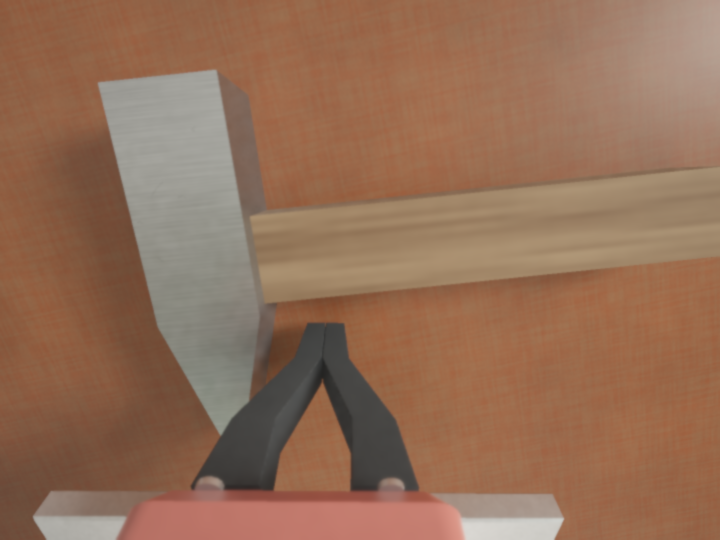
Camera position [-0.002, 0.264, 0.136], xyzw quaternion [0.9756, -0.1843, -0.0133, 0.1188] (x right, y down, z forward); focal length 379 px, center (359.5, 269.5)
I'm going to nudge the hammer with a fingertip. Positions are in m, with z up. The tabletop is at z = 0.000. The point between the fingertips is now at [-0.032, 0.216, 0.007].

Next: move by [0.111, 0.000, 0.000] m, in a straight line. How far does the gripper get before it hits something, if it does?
About 0.051 m

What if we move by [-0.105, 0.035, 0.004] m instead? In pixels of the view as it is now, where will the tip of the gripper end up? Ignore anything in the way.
[10, 356]

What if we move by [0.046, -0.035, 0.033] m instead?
[509, 429]
